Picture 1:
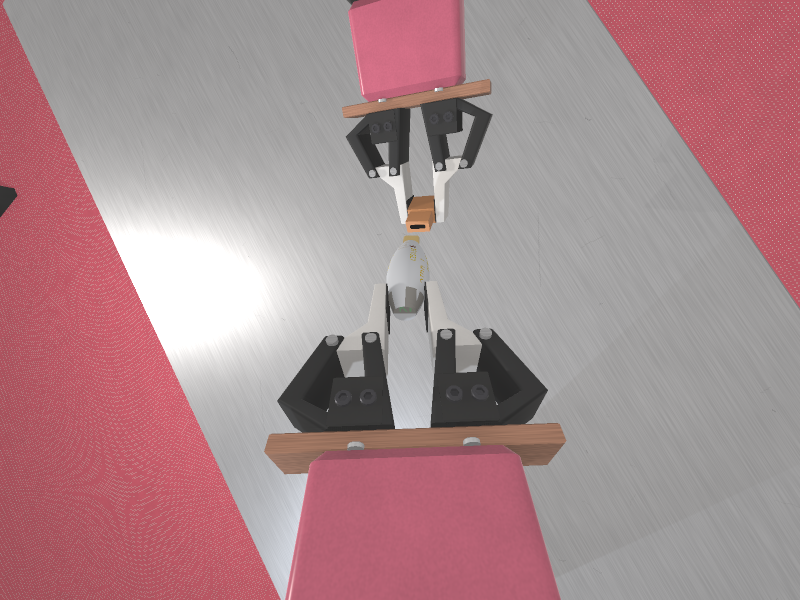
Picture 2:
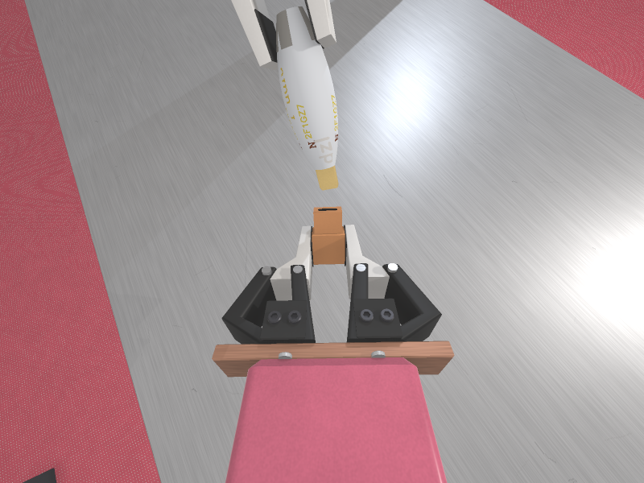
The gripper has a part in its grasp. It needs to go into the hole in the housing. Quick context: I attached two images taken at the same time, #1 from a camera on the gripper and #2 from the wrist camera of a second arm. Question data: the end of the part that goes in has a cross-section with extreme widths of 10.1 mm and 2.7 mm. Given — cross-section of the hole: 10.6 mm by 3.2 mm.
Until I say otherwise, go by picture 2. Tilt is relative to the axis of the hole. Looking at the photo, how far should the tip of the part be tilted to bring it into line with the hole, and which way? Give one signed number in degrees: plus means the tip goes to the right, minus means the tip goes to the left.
-11.2°

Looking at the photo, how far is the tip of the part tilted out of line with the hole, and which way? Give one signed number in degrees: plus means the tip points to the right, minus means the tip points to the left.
11.2°

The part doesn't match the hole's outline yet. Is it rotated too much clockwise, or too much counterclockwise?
It's rotated too much clockwise.

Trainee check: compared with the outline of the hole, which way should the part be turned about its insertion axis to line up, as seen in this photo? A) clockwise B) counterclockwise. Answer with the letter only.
B

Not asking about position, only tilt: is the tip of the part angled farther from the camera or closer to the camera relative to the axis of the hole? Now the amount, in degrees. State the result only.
2.9° farther

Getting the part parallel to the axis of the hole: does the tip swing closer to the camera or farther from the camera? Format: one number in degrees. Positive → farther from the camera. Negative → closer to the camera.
-2.9
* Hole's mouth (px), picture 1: (417, 226)
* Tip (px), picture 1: (411, 236)
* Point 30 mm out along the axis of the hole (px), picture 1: (406, 253)
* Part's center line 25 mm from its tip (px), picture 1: (409, 258)
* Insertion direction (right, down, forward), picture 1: [0.25, -0.70, 0.67]
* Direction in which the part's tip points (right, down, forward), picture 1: [0.07, -0.65, 0.75]
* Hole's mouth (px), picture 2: (327, 209)
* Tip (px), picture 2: (329, 188)
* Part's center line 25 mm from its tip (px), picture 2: (318, 138)
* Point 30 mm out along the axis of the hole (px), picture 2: (326, 152)
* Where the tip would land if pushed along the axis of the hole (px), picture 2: (330, 209)
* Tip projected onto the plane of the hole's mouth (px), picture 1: (415, 227)
